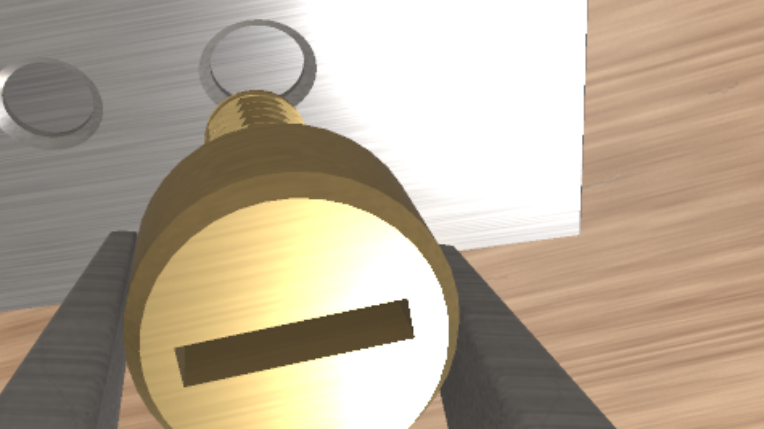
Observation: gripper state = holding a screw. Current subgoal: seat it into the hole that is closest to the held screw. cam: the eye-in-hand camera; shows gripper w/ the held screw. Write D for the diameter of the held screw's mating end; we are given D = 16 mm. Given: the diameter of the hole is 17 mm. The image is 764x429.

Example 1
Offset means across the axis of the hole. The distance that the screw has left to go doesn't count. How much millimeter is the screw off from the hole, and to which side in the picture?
1.0 mm to the left

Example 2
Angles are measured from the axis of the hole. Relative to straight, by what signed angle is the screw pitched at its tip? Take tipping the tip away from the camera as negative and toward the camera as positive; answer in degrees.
-16.1°

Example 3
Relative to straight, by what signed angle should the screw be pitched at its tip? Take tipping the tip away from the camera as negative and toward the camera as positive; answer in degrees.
+16.1°

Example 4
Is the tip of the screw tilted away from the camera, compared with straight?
Yes

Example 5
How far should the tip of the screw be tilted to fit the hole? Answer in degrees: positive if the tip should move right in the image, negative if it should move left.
+3.6°
